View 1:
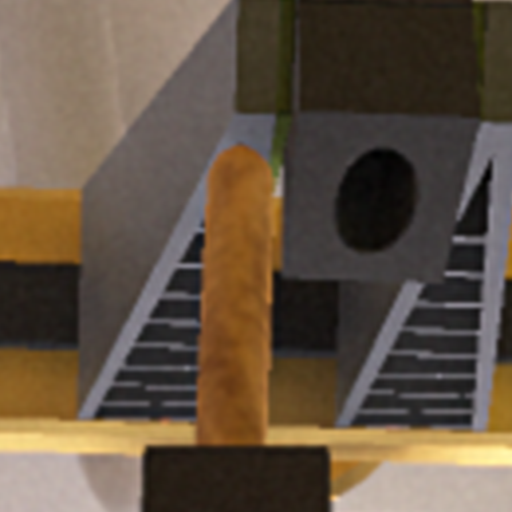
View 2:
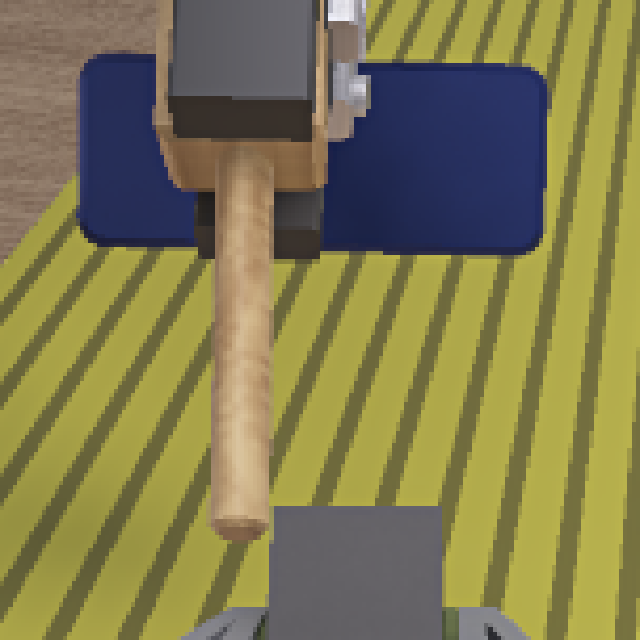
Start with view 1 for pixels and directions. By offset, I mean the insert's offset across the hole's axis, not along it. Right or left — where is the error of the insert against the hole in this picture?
Left
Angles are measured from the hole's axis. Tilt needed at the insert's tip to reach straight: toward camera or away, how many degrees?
Away, 7°
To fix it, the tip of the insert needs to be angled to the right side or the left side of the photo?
It needs to be angled to the left side.
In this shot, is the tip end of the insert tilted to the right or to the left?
It's tilted to the right.
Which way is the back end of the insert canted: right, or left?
It's canted left.
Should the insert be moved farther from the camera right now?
Yes
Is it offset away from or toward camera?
Toward
